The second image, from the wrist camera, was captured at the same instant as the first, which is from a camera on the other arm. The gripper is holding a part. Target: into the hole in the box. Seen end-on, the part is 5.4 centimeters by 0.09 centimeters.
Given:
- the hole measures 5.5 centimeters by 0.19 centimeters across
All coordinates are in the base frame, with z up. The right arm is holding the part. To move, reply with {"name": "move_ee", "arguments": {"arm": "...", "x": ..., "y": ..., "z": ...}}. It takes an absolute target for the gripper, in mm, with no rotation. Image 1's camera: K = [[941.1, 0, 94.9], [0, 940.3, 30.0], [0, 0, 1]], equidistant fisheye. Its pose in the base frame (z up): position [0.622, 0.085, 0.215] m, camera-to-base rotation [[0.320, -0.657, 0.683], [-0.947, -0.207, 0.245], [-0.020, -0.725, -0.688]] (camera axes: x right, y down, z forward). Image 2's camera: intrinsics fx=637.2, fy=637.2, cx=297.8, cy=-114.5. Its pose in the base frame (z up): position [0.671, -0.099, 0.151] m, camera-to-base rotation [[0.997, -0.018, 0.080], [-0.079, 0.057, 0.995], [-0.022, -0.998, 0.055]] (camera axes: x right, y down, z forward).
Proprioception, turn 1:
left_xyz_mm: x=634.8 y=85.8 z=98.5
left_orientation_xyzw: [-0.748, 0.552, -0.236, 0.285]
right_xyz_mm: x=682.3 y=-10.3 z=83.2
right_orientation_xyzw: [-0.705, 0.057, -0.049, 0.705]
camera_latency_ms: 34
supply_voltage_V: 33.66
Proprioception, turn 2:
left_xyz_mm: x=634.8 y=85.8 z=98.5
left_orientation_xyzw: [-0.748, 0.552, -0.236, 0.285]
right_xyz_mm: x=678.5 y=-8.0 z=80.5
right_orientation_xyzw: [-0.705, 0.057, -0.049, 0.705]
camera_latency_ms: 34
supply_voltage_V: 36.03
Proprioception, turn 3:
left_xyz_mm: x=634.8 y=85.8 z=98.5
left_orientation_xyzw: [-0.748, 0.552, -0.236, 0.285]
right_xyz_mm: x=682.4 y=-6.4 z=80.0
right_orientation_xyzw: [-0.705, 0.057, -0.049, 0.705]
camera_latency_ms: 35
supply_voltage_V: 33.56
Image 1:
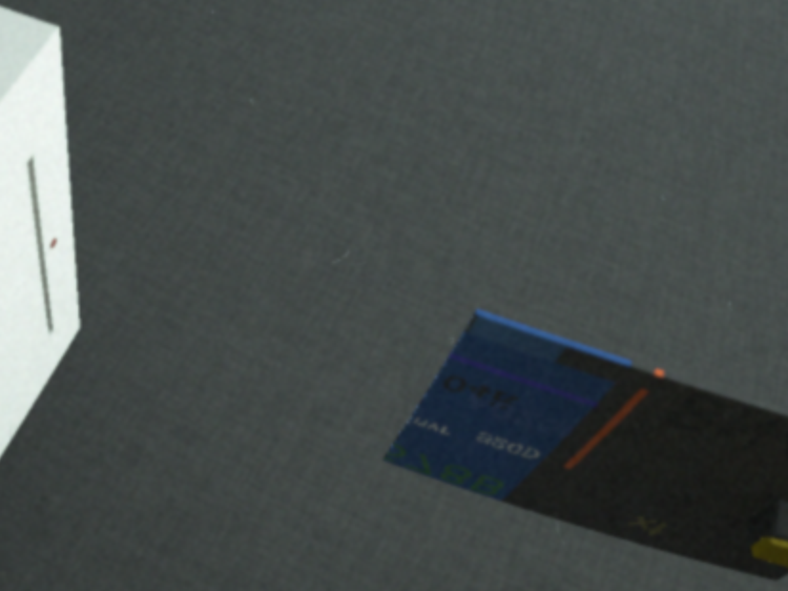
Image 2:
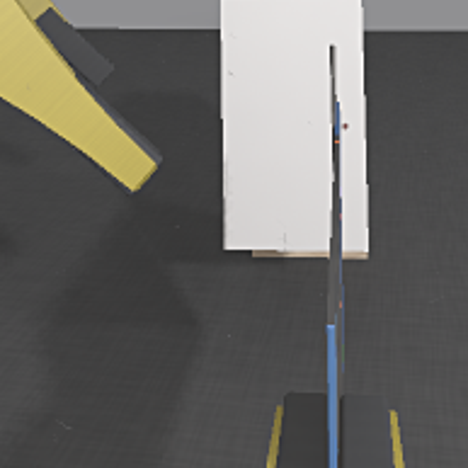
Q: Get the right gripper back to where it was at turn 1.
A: {"name": "move_ee", "arguments": {"arm": "right", "x": 682.3, "y": -10.3, "z": 83.2}}
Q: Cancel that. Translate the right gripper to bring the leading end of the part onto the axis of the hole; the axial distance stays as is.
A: {"name": "move_ee", "arguments": {"arm": "right", "x": 680.2, "y": -6.1, "z": 80.0}}
